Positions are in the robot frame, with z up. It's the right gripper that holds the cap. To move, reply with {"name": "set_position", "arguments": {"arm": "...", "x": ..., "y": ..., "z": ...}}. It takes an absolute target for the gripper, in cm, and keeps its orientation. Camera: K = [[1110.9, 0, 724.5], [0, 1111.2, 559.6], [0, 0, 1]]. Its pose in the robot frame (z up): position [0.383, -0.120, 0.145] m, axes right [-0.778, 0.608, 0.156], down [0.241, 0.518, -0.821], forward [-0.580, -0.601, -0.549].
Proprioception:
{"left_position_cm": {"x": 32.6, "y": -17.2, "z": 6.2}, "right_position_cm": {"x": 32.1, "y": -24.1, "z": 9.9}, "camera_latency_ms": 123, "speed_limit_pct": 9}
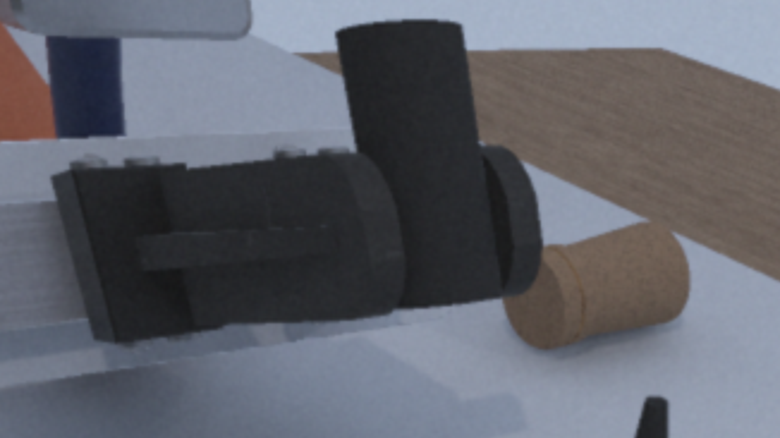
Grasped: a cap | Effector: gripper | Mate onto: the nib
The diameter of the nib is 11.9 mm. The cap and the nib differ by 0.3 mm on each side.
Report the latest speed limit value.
9%
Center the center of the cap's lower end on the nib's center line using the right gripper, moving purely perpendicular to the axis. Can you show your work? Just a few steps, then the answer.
Now at {"x": 32.1, "y": -24.1, "z": 9.9}
Move by {"x": -2.8, "y": 1.0, "z": 0.0}
x: 32.1 - 2.8 = 29.3
y: -24.1 + 1.0 = -23.1
z: 9.9 + 0.0 = 9.9
=> {"name": "set_position", "arguments": {"arm": "right", "x": 29.3, "y": -23.1, "z": 9.9}}
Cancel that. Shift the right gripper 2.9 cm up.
{"name": "set_position", "arguments": {"arm": "right", "x": 32.1, "y": -24.1, "z": 12.8}}
